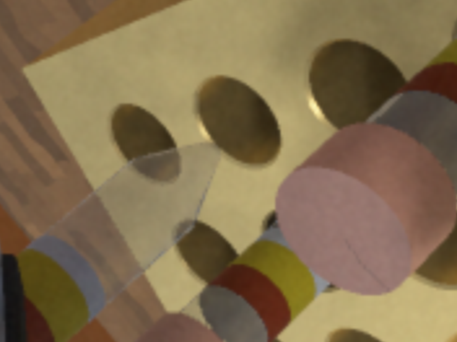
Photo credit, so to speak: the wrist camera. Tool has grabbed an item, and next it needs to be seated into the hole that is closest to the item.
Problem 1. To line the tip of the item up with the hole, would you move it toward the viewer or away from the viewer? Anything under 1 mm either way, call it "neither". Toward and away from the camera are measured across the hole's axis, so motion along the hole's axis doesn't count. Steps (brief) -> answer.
Tip at (212, 150), hole at (235, 123)
Gap along the axis ≈ 8.3 mm
Pushed straight in, it lands at (252, 116)
Its miss has a component of 17.5 px toward the viewer
Scale that way ≈ 5.0 px/mm
Offset = 17.5 / 5.0 = 3.5 mm
So: Away
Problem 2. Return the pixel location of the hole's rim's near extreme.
(261, 101)
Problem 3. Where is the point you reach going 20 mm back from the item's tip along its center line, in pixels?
(106, 242)
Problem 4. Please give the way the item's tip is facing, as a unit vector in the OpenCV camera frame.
[0.70, -0.61, 0.36]
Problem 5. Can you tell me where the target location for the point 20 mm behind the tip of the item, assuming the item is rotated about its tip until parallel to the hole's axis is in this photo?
(106, 240)
